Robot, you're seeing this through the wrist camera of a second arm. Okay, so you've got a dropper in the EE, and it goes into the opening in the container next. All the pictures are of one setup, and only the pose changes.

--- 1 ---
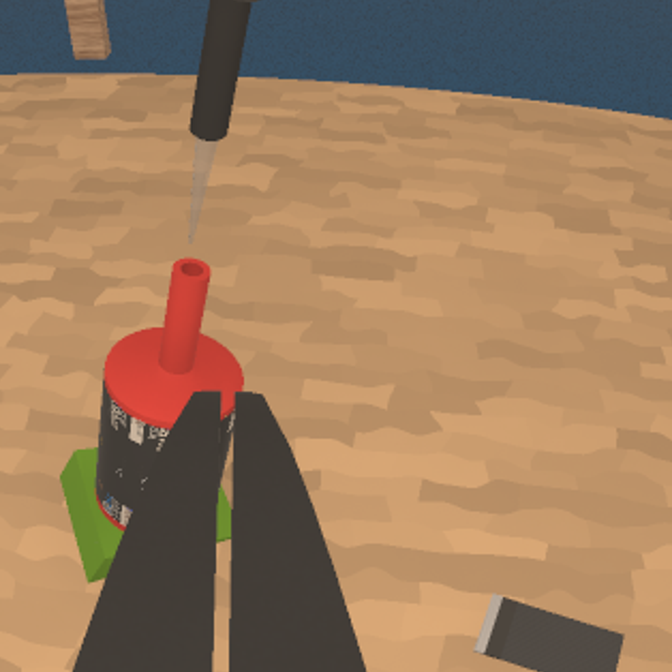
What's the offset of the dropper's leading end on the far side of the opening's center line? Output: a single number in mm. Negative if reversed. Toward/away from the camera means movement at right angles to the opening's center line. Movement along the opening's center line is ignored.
-0.1
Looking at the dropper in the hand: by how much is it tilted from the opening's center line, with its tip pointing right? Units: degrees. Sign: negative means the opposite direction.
+0.7
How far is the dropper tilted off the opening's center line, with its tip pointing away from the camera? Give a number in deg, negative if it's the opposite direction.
+2.2
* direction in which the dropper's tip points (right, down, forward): [-0.19, 0.70, 0.69]

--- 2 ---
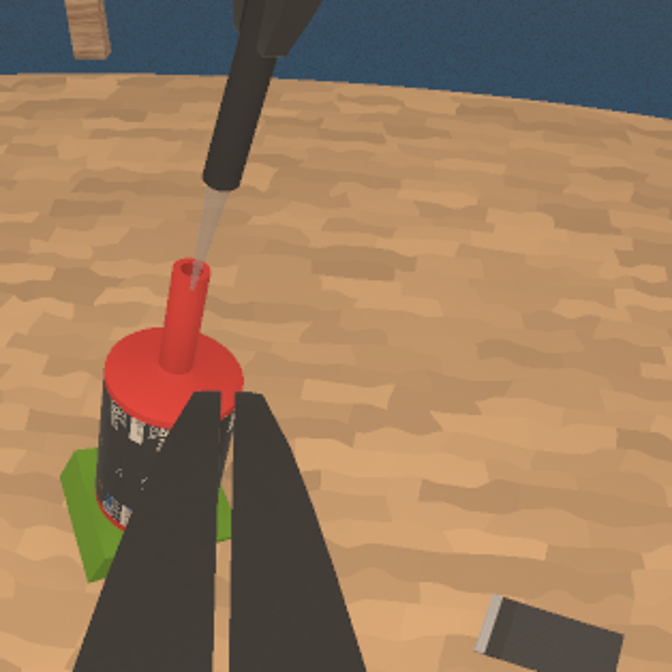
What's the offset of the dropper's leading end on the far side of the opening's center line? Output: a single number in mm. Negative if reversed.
-10.0
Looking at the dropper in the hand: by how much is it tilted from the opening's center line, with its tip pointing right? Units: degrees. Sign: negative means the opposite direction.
-3.8
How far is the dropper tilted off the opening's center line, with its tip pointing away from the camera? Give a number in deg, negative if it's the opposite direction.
+1.4
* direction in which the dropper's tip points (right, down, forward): [-0.26, 0.70, 0.67]

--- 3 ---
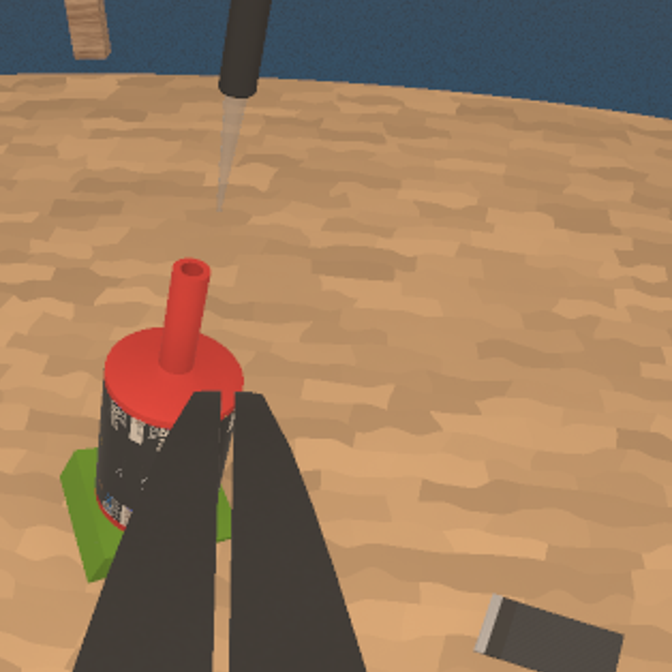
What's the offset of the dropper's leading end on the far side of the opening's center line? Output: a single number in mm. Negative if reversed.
+1.7
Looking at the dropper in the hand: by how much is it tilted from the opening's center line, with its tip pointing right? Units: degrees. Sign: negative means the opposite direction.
+2.2
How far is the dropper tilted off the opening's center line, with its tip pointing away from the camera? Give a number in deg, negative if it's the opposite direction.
-2.8
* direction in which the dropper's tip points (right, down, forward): [-0.16, 0.76, 0.63]

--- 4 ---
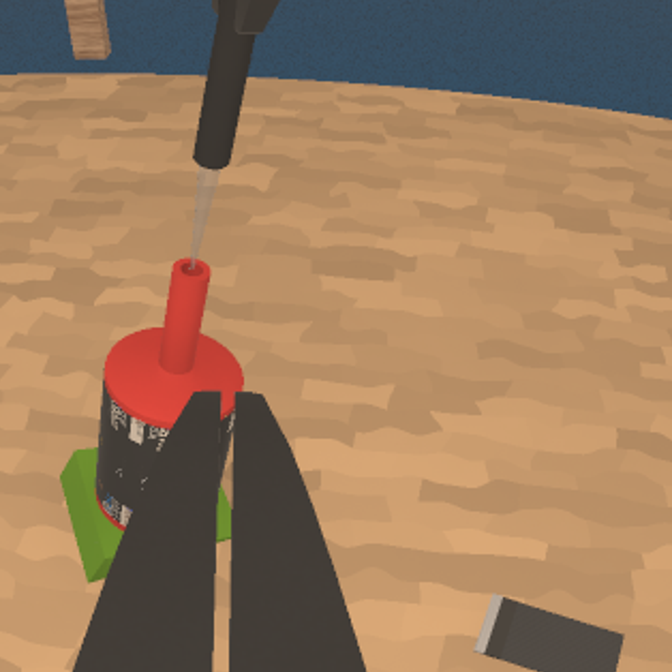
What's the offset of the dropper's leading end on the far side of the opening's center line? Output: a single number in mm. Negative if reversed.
0.0
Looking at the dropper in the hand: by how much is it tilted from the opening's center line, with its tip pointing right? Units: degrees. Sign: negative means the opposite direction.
0.0
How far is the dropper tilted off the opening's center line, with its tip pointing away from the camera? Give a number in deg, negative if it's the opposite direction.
0.0
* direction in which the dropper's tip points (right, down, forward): [-0.20, 0.72, 0.66]

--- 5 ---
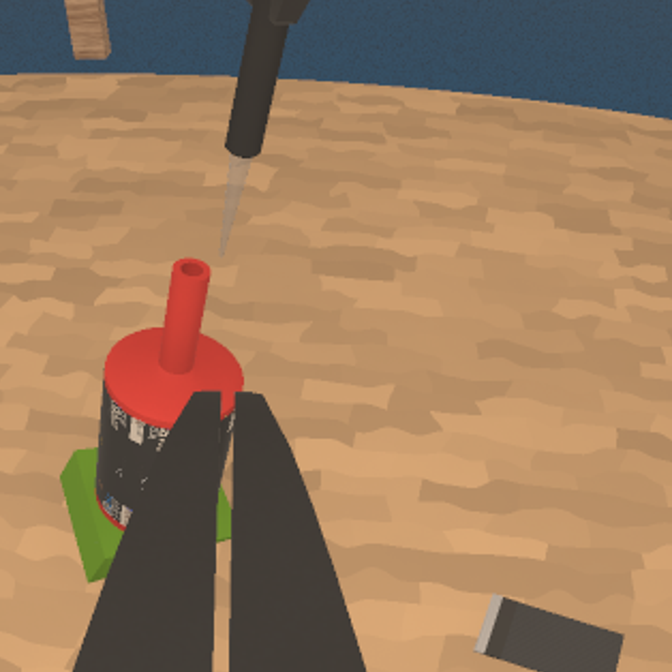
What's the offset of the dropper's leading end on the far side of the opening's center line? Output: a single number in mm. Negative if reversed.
+5.9
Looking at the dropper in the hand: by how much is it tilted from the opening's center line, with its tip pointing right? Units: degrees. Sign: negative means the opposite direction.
0.0
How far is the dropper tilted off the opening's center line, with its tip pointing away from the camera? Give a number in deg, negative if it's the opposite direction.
0.0
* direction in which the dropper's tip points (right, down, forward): [-0.20, 0.72, 0.66]

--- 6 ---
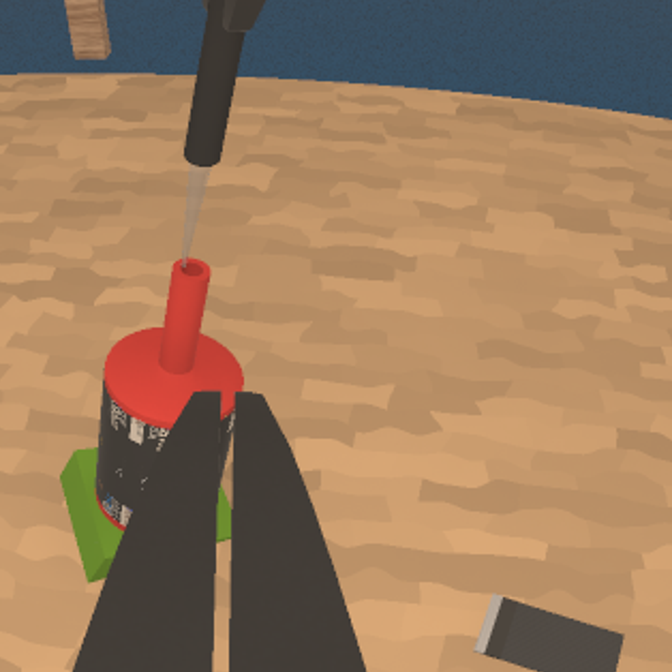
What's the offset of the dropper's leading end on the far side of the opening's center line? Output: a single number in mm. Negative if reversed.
+0.5
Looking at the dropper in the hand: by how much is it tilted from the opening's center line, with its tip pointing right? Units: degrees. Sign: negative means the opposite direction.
0.0
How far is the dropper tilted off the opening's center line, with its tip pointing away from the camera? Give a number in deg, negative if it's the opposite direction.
0.0
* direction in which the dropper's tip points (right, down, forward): [-0.20, 0.72, 0.66]

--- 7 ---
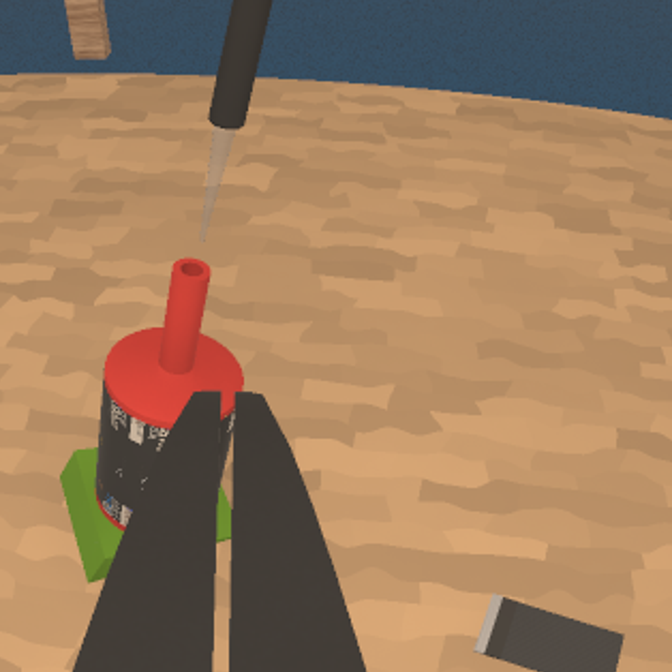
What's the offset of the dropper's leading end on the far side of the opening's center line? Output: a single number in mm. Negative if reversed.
+1.5
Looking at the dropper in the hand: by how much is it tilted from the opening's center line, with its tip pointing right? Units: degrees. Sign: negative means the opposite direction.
-1.1
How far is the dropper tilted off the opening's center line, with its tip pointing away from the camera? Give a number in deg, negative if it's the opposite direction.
-8.7
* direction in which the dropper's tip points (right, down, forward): [-0.22, 0.81, 0.54]

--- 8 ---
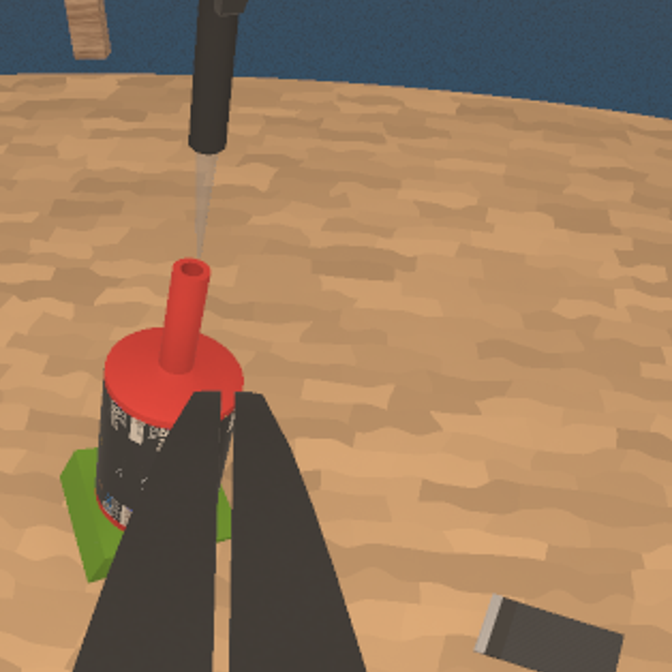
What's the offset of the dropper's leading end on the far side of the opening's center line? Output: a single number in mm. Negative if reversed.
+0.3
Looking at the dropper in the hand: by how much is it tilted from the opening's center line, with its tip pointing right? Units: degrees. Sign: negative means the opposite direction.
+4.9
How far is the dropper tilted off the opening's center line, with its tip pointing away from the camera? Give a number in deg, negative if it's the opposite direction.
+1.0
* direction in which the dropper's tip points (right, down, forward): [-0.12, 0.72, 0.68]
